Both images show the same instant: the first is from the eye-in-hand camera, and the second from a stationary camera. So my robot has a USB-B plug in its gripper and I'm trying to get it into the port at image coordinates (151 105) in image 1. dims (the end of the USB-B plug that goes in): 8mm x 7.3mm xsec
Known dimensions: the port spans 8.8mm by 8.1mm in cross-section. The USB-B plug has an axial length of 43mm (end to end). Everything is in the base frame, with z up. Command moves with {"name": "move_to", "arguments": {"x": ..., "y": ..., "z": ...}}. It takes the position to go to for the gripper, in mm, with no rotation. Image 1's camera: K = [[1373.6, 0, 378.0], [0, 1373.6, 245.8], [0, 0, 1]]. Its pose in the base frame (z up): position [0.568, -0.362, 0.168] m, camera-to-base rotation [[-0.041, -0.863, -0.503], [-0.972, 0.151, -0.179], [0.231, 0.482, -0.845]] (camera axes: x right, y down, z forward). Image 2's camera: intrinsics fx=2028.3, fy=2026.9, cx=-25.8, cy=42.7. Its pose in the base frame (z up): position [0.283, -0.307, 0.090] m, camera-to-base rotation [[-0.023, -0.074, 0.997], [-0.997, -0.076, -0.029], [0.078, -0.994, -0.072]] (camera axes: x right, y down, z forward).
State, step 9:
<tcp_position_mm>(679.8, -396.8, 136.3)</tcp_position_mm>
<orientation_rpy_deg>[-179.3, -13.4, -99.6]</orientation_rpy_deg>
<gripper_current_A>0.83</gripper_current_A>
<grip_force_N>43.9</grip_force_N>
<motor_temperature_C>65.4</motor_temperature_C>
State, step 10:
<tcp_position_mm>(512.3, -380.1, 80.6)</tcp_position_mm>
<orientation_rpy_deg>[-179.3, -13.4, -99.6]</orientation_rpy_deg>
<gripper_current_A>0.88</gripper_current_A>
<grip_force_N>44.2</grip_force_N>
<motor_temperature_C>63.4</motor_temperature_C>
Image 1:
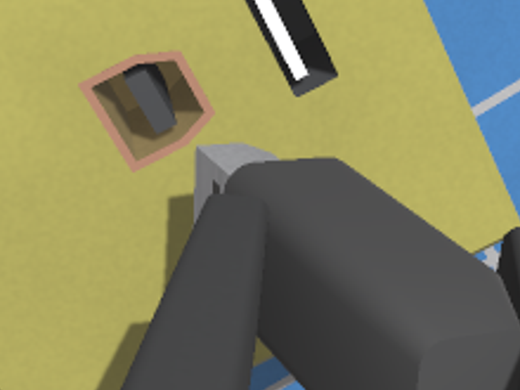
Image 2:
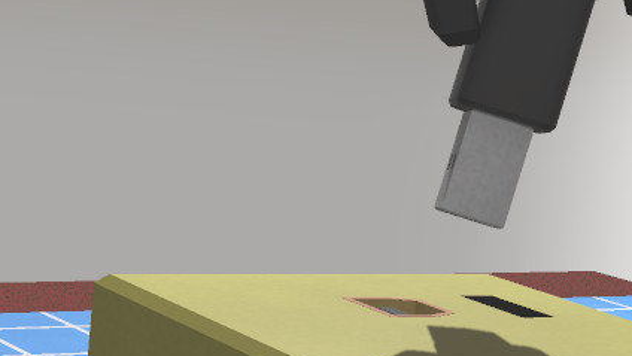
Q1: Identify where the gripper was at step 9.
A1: (679.8, -396.8, 136.3)

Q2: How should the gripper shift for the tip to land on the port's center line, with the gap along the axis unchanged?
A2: {"name": "move_to", "arguments": {"x": 516.0, "y": -374.4, "z": 80.6}}
